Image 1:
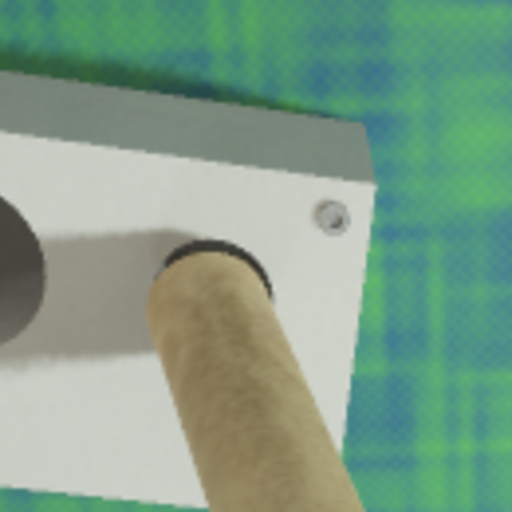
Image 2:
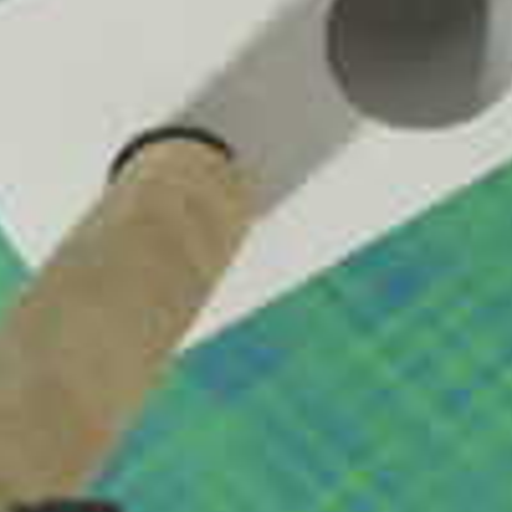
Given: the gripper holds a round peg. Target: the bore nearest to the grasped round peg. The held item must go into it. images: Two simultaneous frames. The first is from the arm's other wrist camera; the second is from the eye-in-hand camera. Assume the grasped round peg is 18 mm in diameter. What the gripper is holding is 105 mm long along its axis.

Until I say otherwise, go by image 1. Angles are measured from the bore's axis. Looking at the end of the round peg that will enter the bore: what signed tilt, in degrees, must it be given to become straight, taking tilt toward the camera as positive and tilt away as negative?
-9°

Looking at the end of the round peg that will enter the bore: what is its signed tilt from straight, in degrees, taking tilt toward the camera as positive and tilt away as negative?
9°

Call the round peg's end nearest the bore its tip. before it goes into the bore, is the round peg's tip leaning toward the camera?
yes

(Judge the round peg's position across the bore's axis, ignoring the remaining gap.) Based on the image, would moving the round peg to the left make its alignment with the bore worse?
Yes

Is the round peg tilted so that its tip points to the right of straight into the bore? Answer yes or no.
no

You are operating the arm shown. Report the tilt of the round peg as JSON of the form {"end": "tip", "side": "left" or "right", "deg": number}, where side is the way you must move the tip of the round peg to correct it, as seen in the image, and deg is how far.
{"end": "tip", "side": "right", "deg": 15}

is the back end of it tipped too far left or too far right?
right
